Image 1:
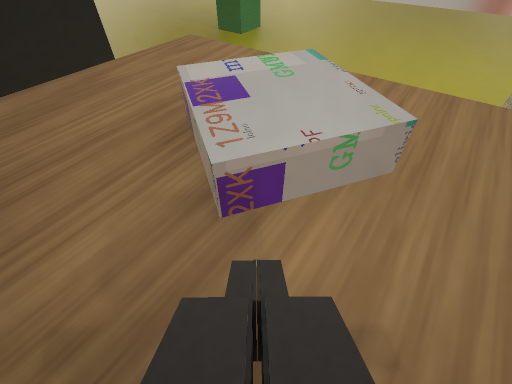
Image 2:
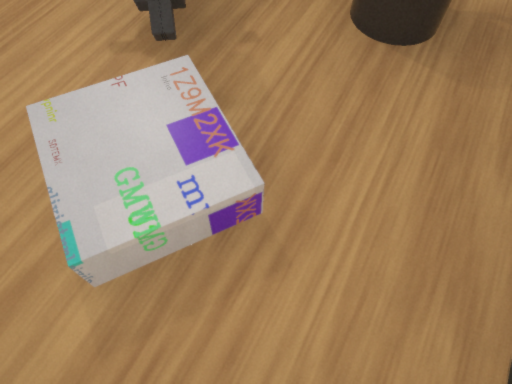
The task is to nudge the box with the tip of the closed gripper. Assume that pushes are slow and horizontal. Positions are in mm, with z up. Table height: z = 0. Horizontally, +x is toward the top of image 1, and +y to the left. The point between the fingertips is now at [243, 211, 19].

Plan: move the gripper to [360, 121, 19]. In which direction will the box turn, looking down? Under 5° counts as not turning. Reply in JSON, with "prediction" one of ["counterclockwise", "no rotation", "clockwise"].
{"prediction": "counterclockwise"}
